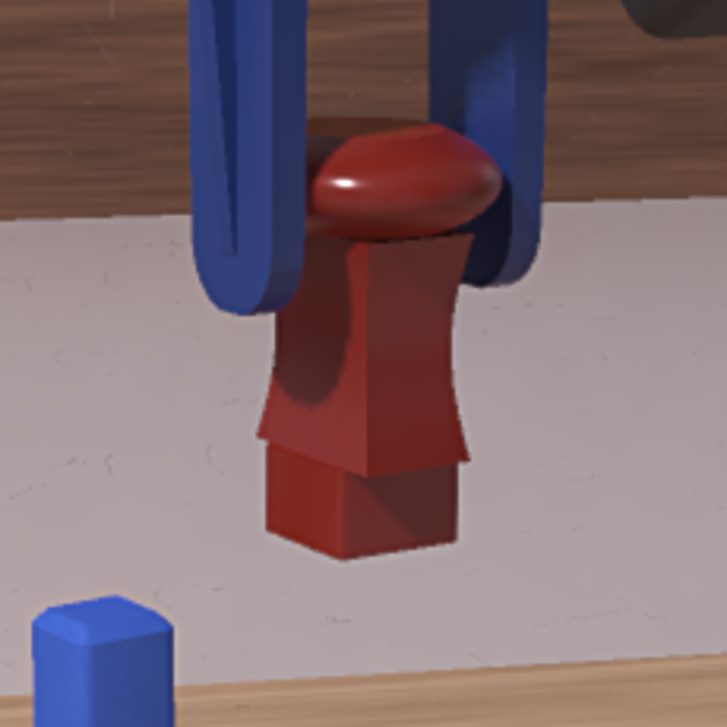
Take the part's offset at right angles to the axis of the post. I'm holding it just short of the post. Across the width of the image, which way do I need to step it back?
To the left.
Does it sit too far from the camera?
No.
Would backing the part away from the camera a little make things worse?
No
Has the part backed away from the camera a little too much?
No
